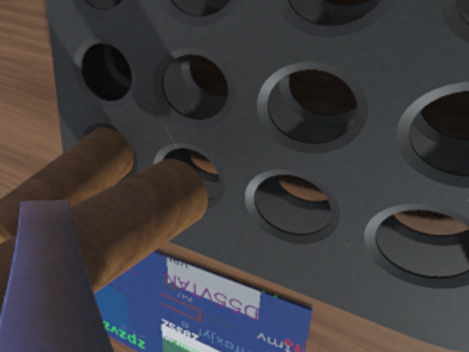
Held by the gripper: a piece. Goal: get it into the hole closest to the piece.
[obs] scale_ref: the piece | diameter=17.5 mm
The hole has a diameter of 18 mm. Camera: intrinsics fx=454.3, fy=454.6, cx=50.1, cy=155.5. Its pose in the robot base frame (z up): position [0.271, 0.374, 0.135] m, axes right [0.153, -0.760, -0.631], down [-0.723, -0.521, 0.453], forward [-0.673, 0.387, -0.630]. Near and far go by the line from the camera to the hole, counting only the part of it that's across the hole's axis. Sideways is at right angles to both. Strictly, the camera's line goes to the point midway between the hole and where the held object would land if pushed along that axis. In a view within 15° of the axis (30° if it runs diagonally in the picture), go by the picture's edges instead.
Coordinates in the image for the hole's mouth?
(187, 177)

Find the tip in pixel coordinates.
(179, 189)

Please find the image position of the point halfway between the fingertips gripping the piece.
(45, 251)

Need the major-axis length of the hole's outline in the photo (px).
64 px

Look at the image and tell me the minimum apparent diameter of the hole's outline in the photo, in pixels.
48 px

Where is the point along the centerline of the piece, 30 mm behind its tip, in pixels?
(101, 236)

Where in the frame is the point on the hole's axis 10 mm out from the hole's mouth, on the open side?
(171, 194)

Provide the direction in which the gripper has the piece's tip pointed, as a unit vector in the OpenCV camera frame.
[0.74, -0.30, 0.61]

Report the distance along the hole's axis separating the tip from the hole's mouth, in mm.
14.1 mm

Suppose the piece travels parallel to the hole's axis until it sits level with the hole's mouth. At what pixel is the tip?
(202, 164)

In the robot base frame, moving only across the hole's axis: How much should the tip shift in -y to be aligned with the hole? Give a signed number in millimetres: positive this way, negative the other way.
-2.0

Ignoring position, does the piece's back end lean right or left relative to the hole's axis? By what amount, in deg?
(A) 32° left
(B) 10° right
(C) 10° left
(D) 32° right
C

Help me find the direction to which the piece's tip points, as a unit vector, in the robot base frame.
[-0.08, -0.17, -0.98]

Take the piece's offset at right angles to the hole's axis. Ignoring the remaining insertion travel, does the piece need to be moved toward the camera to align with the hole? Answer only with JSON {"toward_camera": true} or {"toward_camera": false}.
{"toward_camera": false}

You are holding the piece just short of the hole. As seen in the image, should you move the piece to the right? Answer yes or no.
No

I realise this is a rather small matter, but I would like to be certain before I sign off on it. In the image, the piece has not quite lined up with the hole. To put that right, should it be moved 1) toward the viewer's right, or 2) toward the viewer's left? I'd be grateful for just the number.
2

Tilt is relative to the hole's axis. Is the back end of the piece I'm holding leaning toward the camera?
Yes.

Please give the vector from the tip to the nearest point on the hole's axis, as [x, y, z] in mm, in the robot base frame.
[-6.8, 2.0, 0.0]

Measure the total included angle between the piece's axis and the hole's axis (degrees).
11°

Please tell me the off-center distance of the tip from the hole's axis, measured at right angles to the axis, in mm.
7.1 mm
